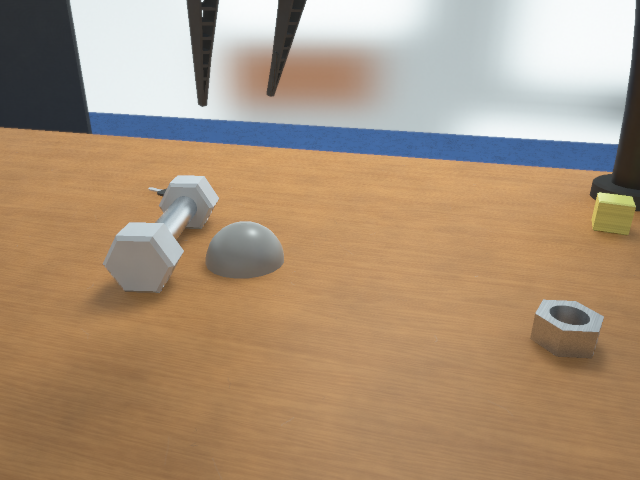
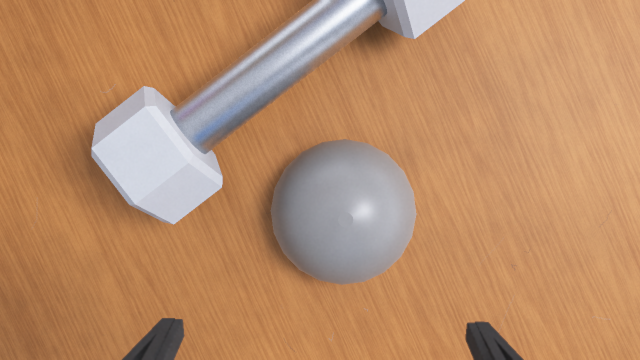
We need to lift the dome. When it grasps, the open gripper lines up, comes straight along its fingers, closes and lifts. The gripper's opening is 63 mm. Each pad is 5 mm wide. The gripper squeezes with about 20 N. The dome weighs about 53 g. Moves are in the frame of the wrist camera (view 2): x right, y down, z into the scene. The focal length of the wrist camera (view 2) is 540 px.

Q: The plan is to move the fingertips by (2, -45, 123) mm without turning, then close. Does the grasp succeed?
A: No

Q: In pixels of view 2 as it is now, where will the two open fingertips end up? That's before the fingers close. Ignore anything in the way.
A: (257, 153) and (397, 154)

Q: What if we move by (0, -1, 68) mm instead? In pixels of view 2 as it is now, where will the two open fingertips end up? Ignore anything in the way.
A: (232, 272) and (413, 274)
